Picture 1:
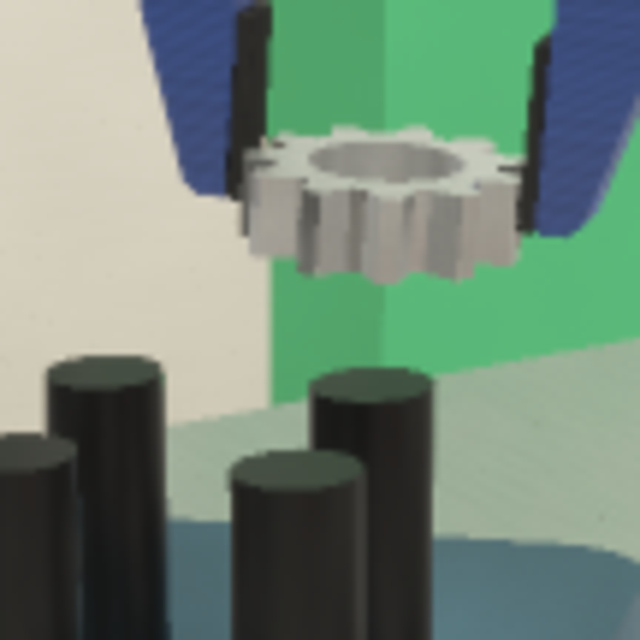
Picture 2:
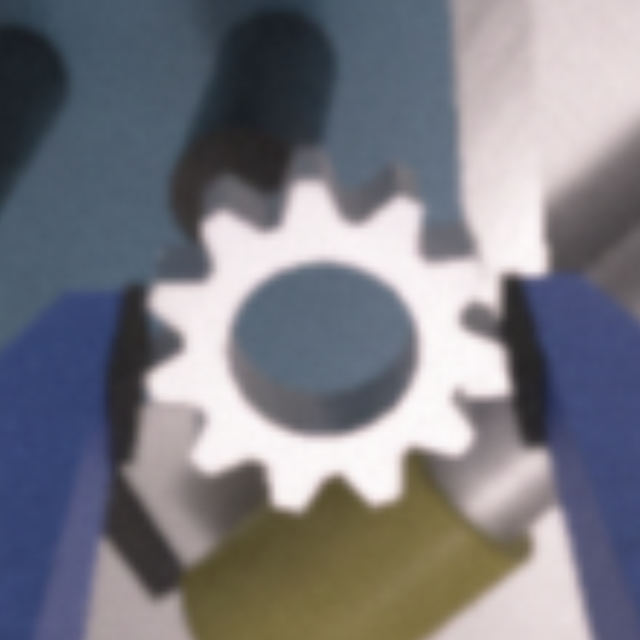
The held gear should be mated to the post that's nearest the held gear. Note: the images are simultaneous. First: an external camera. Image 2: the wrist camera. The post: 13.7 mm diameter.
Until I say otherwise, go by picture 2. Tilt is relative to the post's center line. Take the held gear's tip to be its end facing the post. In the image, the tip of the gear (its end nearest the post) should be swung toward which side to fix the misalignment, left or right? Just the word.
right

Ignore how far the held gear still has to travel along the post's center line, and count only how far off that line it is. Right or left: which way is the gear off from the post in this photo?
It's off to the right.

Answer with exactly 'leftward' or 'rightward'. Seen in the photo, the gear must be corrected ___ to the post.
leftward

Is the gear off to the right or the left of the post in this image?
The right
